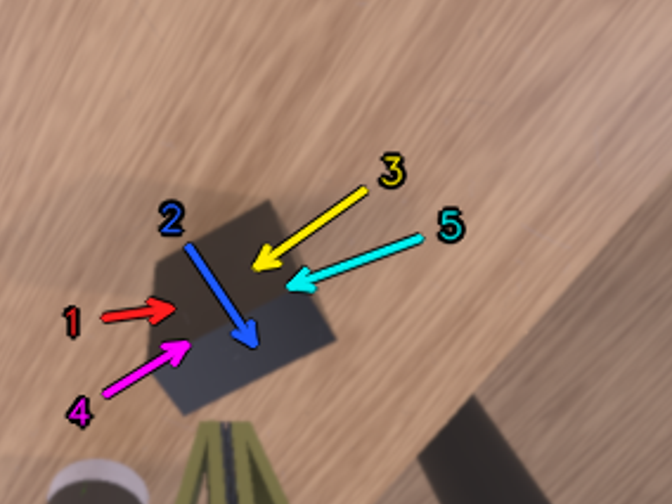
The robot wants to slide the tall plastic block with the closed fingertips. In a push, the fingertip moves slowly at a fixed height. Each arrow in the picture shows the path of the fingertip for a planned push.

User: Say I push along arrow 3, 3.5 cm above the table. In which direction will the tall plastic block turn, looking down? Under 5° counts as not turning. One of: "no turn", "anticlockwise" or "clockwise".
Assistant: no turn
